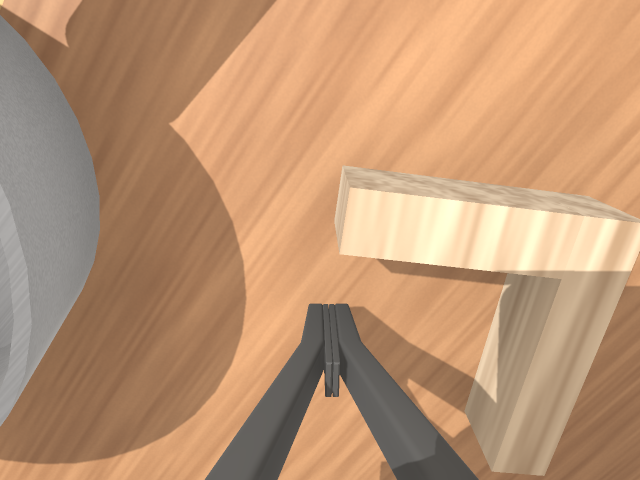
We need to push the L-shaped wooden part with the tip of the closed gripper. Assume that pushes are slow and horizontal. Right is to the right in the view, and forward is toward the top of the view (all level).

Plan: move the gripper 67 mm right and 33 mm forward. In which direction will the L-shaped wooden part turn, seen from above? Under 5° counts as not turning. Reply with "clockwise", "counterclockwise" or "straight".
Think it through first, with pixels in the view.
The push goes from [328, 318] to [557, 218].
In the view, it goes mostly right.
The center of mass is at [503, 291]. Projected to the push's height, it's at [498, 285].
The push's line passes above the center of mass.
Pushing right, above the center of mass, turns it clockwise.
Answer: clockwise
